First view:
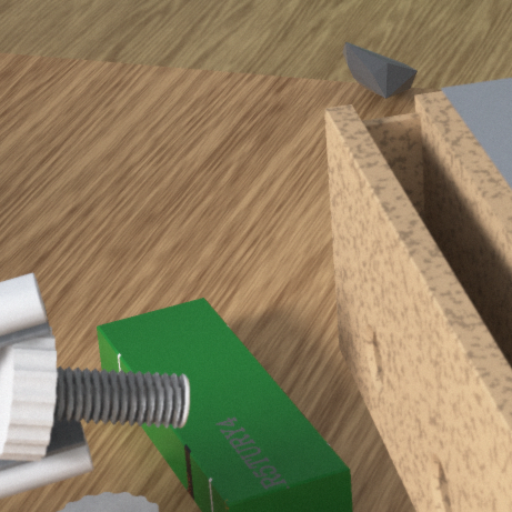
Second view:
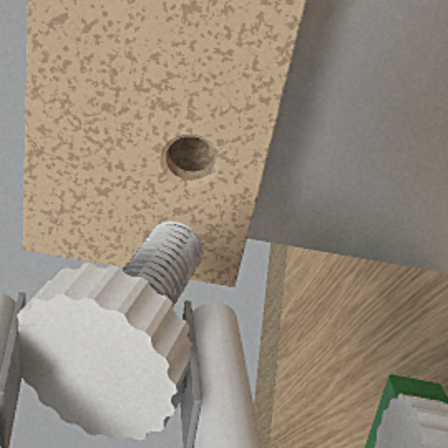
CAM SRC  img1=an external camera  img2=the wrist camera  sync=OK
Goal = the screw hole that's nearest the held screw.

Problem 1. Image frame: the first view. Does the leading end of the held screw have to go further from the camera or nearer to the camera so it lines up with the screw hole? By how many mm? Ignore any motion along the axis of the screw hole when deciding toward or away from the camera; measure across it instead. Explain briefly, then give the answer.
The first view: tip at (183, 401), screw hole at (374, 359)
The second view: tip at (177, 245), screw hole at (189, 161)
Let g be the gap along the axis, d the offset away from the first view's camera, and s the offset downward in the first view
s ≈ 2.1 mm
In the first view it looks 42.2 mm out along the axis: 0.98 g + 0.19 d = 42.2
In the second view it looks 17.1 mm out along the axis: 0.47 g + 0.76 d - 0.46 s = 17.1
Solving: g = 43.7 mm, d = -3.2 mm
=> Further, 3.2 mm

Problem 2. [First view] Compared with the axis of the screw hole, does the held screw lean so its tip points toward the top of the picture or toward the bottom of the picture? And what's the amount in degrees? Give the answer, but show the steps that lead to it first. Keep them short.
Tip at (183, 401)
30 mm back along its center line: (46, 393)
If it were straight, that would be at (45, 424)
The difference has a component of 31.0 px toward the top of the picture
At about 4.7 px/mm, that's 31.0 / 4.7 = 6.6 mm
Its tail end leans asin(6.6 / 30) = 13° that way, so its tip points toward the bottom of the picture
=> Down, 13 degrees

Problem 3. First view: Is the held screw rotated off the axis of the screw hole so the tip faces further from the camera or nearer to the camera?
Further
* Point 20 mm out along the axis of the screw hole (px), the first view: (286, 374)
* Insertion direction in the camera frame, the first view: [0.97, -0.15, 0.18]
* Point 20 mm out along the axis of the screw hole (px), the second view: (183, 200)
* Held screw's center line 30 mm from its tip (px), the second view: (115, 334)
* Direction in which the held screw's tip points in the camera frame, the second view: [0.40, -0.46, 0.79]
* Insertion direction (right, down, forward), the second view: [0.15, -0.53, 0.83]
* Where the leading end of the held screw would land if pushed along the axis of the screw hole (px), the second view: (193, 149)
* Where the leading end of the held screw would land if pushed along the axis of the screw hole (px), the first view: (378, 368)
